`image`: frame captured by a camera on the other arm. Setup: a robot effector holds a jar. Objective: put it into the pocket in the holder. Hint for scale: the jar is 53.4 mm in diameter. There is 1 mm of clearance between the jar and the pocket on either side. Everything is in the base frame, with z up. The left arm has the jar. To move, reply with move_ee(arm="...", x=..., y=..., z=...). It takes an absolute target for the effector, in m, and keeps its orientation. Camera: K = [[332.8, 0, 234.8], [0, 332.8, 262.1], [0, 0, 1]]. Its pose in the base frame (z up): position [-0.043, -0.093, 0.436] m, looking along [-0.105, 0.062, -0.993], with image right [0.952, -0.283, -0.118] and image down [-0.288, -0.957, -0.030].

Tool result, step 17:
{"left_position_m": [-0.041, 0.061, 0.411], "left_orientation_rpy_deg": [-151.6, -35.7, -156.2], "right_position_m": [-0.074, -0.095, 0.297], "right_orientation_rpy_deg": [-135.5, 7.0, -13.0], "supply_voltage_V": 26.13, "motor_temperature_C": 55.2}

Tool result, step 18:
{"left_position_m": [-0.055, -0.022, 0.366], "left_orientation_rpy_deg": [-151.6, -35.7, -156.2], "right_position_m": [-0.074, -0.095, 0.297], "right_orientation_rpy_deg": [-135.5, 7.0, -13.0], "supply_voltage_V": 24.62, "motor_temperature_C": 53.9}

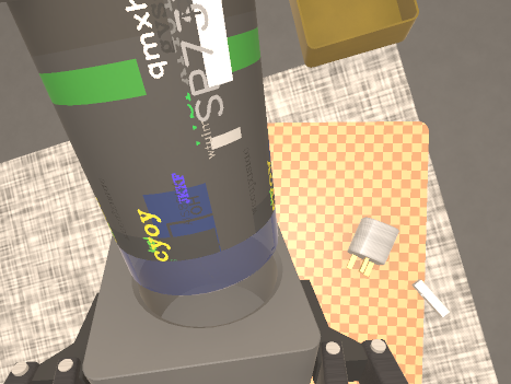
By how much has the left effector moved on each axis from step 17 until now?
[-0.014, -0.083, -0.045]

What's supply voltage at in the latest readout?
24.62 V

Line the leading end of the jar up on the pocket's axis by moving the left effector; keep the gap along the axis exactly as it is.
move_ee(arm="left", x=-0.055, y=-0.019, z=0.363)
